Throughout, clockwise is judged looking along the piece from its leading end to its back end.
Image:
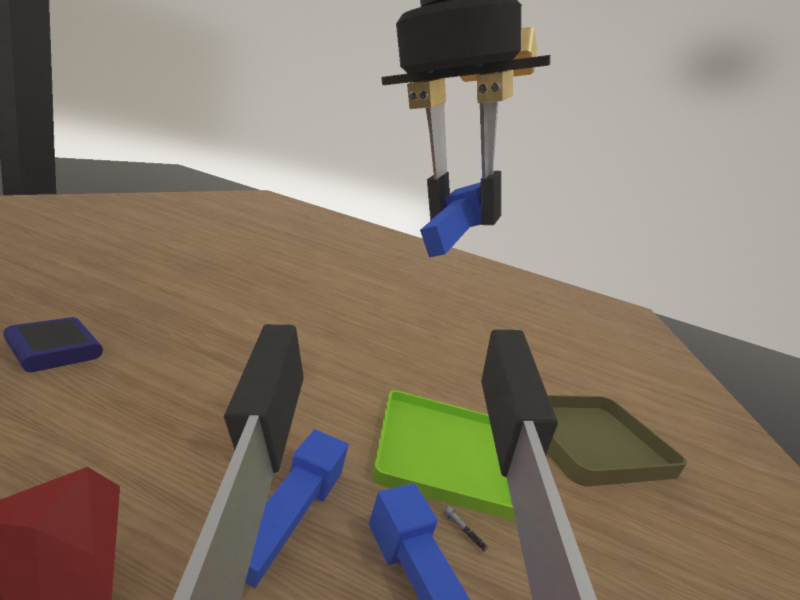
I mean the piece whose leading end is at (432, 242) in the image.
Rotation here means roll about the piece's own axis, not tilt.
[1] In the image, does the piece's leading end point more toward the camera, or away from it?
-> Toward
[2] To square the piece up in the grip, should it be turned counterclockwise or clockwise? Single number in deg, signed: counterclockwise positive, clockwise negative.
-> -15
